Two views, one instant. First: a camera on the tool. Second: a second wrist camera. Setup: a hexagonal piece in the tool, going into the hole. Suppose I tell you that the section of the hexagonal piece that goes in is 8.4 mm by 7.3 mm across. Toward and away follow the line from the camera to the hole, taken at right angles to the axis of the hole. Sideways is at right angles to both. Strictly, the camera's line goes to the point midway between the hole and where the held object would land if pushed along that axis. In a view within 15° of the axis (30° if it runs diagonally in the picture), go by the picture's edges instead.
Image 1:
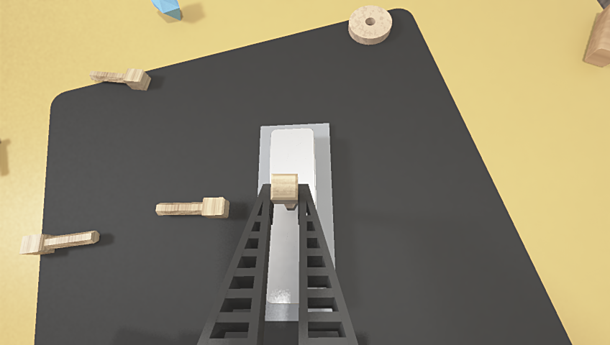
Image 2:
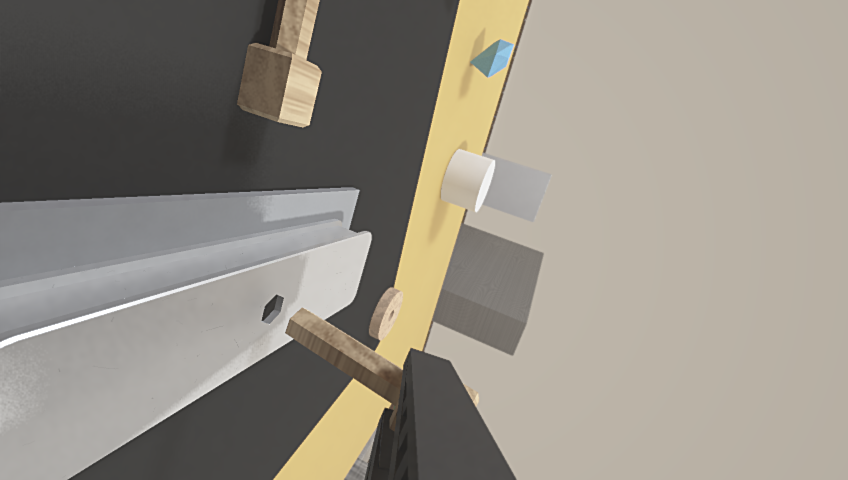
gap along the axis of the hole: 8 mm
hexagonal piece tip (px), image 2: (297, 321)
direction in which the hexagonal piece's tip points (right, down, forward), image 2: [-0.85, -0.43, 0.29]
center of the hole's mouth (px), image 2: (272, 309)
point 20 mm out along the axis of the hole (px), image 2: (339, 341)
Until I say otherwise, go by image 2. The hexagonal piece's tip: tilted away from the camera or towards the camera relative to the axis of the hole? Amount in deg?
1 degree away
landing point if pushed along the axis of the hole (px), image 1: (291, 204)
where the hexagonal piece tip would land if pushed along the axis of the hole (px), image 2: (272, 309)
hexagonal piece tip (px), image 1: (289, 202)
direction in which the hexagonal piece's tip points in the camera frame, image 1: [0.00, 0.25, 0.97]
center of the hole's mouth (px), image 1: (291, 204)
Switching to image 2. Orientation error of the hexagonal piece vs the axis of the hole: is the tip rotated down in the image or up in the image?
up
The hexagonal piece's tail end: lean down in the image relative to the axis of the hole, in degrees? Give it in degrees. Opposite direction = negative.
6
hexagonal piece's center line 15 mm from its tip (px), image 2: (344, 351)
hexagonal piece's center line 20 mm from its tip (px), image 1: (287, 196)
